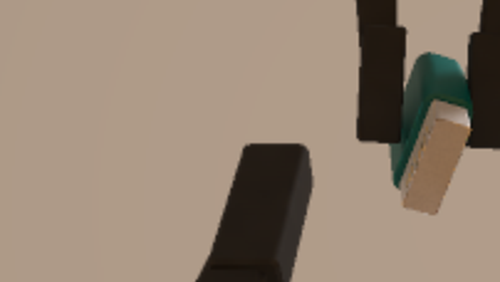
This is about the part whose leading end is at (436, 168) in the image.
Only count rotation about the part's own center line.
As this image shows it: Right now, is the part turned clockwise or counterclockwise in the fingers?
Clockwise
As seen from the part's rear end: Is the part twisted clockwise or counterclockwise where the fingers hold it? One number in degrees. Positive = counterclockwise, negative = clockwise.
14
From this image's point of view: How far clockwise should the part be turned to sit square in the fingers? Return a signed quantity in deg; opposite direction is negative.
-14
